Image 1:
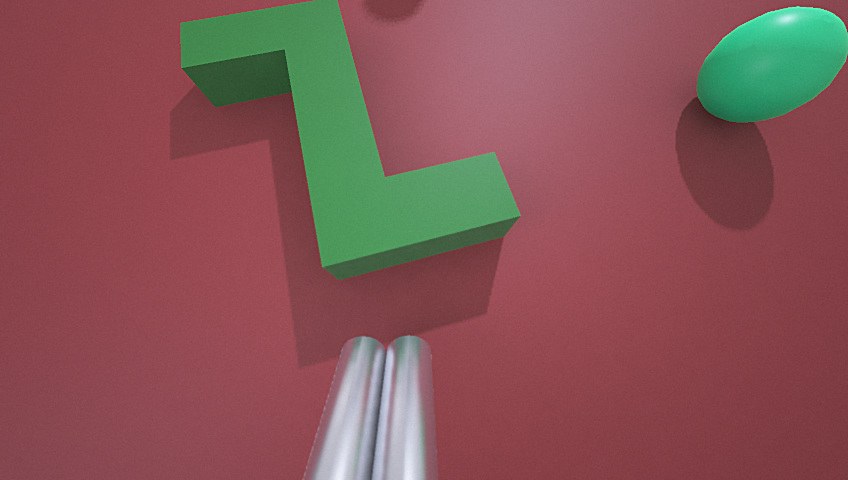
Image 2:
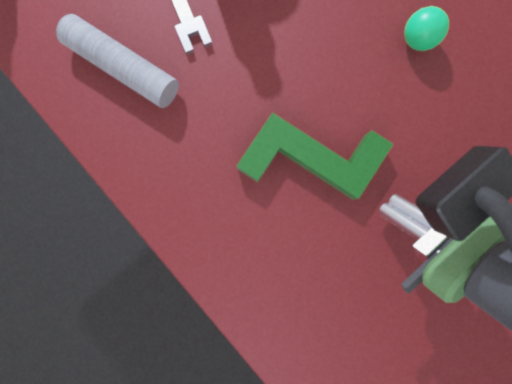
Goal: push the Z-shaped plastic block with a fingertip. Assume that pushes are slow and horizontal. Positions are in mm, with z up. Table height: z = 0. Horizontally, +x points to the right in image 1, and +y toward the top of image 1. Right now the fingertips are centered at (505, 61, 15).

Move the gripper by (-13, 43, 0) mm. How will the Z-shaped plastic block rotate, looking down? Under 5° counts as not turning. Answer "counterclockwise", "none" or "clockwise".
none

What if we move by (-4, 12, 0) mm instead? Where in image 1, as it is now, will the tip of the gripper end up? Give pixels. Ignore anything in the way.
(378, 314)
